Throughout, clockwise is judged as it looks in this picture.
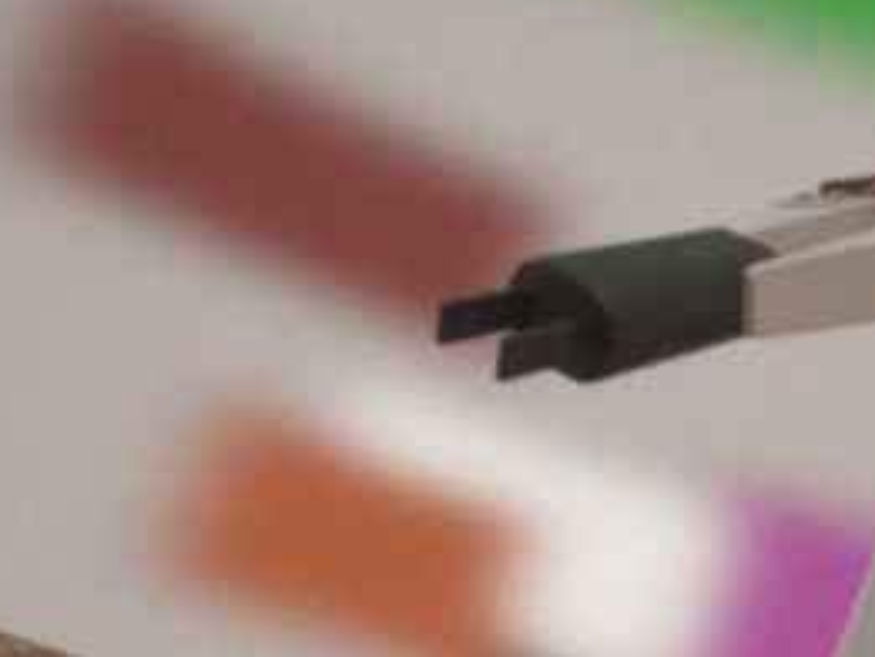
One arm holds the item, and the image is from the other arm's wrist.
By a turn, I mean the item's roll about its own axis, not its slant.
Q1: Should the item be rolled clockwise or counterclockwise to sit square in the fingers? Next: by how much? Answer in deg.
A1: 18 deg counterclockwise
